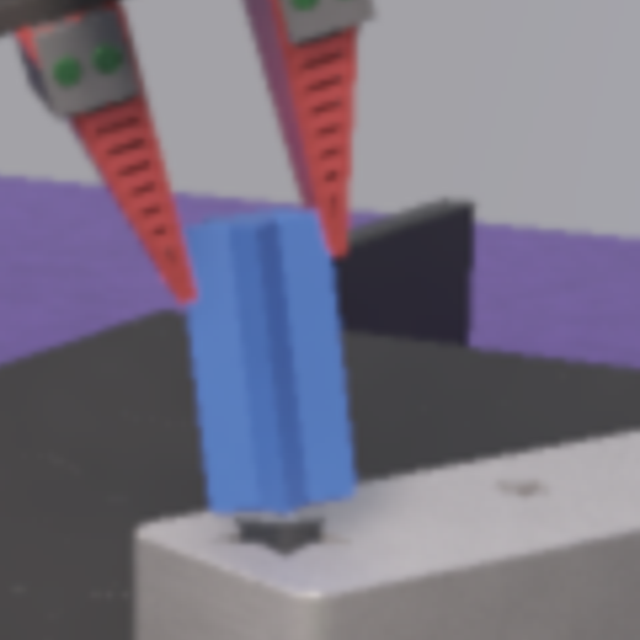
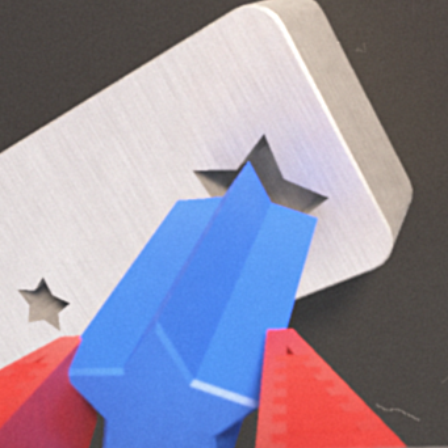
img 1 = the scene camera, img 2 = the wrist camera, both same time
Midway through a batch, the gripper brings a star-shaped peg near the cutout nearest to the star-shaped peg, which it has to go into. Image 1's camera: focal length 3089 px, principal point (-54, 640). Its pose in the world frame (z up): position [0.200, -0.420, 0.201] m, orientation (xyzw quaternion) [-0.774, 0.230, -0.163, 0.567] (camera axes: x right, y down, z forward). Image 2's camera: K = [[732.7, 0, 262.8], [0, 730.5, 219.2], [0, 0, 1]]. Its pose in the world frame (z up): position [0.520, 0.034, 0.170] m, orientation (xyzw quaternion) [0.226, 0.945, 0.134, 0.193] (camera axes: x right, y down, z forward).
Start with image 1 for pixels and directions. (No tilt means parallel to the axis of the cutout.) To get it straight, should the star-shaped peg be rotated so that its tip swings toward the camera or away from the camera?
Away from the camera
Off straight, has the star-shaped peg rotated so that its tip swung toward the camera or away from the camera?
Toward the camera
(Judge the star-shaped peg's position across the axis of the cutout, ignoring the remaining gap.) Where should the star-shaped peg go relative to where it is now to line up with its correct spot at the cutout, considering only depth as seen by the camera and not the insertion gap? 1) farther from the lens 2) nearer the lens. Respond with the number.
2
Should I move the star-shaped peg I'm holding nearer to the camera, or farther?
I should move it nearer.
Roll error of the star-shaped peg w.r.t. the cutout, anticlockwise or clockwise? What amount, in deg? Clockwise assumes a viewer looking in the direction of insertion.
Anticlockwise, 2 degrees
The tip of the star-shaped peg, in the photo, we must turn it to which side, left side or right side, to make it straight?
left
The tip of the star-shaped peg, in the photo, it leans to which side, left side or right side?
right
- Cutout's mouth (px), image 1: (281, 535)
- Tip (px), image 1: (282, 502)
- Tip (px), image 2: (246, 228)
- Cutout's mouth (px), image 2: (256, 205)
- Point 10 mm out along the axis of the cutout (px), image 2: (241, 221)
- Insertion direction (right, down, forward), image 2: [0.30, -0.34, 0.89]
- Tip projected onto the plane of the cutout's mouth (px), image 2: (255, 218)
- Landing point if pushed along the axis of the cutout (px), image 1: (281, 531)
